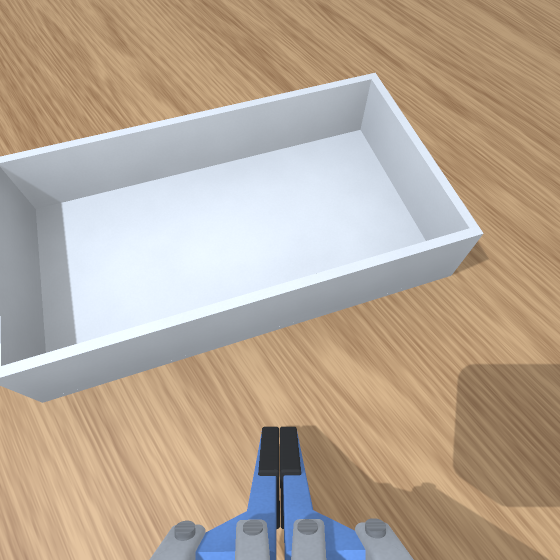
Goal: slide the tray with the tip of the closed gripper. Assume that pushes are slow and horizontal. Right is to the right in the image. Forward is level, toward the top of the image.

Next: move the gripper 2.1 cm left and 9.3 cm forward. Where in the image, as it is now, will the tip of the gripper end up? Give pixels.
[233, 233]

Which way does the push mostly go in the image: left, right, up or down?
up

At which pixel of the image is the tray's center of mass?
[228, 227]

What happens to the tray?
It slides along with almost no turn.

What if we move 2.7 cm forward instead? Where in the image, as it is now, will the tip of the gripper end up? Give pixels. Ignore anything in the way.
[279, 375]

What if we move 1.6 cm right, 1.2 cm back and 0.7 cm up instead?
[329, 488]

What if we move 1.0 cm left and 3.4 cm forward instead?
[253, 357]

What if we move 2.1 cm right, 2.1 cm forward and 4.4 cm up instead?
[351, 354]

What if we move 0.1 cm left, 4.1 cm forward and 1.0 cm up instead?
[277, 332]
